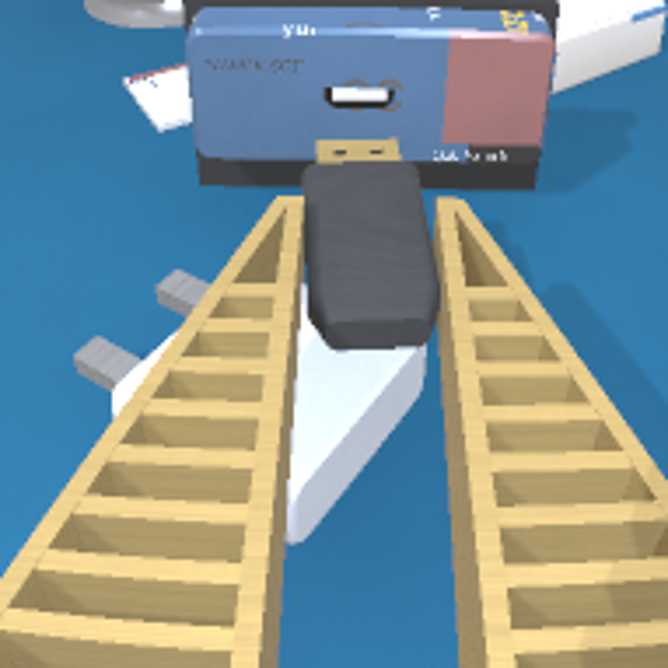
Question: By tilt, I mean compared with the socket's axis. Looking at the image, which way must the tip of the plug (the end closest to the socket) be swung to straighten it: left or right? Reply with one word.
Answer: right

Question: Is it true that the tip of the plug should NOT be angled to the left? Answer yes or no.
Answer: yes

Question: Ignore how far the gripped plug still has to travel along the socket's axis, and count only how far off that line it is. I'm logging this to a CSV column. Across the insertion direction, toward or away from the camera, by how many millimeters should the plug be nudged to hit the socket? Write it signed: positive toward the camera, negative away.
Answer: -4.0

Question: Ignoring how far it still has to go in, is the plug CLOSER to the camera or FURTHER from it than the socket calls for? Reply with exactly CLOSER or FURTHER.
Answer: CLOSER

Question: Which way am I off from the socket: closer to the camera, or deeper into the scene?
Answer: Closer to the camera.
